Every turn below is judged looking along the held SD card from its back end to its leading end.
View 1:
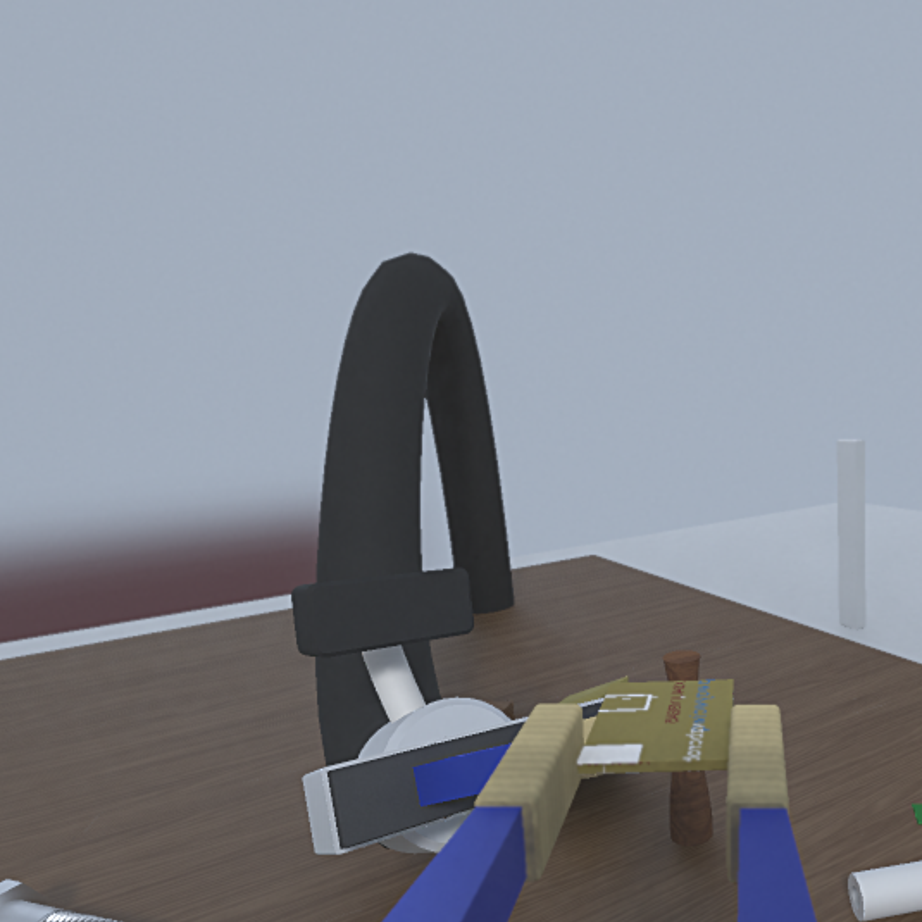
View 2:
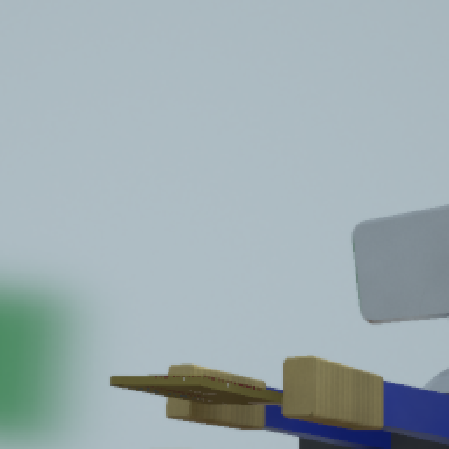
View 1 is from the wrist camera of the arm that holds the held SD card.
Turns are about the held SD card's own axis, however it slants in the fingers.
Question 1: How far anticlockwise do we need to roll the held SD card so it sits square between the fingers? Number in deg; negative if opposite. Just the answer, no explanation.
-2
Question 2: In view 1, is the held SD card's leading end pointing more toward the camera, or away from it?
Away
